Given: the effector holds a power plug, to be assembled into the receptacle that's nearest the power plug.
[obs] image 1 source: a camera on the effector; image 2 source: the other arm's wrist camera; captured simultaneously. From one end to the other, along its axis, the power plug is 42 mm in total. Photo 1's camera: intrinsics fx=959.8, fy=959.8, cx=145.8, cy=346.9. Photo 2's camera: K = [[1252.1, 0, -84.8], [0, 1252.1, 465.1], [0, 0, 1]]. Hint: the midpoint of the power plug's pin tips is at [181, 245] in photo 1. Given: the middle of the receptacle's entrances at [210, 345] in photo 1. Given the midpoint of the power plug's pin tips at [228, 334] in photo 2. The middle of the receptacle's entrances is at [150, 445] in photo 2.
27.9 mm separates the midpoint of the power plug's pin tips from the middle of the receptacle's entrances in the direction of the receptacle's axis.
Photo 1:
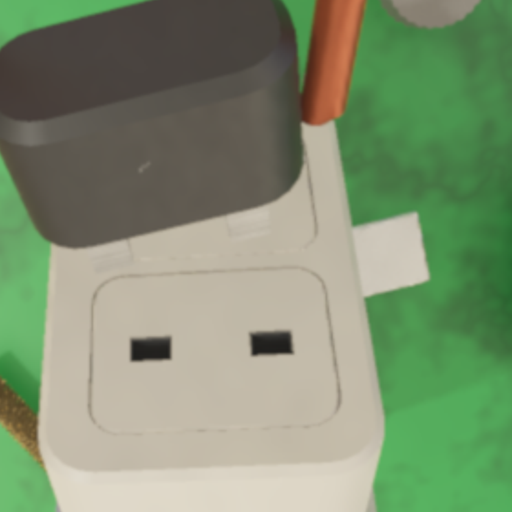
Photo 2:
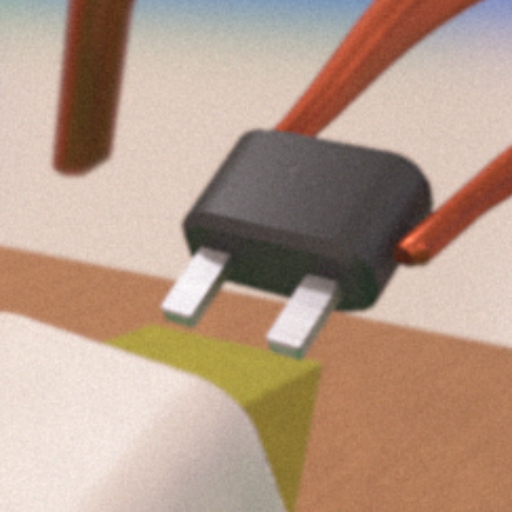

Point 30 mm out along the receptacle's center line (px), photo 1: [205, 236]
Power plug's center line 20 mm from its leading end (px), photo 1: [160, 165]
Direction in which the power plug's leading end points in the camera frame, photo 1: [0.18, 0.48, 0.86]
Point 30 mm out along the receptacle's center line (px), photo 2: [252, 331]
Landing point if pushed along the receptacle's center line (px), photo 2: [133, 439]
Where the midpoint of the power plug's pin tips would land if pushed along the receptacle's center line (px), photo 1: [188, 346]

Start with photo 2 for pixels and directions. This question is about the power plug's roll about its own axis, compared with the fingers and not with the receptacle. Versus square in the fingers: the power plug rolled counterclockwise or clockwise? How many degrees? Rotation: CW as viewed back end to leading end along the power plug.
Counterclockwise, 9°

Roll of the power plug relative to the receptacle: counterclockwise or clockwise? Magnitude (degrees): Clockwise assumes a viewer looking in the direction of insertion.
Counterclockwise, 8°

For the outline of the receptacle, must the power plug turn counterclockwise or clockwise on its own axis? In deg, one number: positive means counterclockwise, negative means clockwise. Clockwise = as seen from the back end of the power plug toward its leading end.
-8

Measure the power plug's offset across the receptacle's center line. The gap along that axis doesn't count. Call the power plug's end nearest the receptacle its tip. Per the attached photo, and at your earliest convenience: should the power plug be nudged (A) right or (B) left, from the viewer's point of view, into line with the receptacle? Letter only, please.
A

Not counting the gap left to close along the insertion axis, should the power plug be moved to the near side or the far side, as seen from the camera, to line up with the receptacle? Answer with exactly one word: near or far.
near

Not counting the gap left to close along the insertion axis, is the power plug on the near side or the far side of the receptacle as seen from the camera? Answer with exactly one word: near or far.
far

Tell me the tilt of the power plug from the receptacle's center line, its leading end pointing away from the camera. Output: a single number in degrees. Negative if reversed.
1

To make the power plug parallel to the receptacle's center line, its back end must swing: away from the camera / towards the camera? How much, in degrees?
Away, 1°

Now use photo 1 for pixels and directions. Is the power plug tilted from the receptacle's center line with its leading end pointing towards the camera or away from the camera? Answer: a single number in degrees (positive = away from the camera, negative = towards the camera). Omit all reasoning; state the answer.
6

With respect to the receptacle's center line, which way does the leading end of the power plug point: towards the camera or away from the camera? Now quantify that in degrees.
Away, 6°
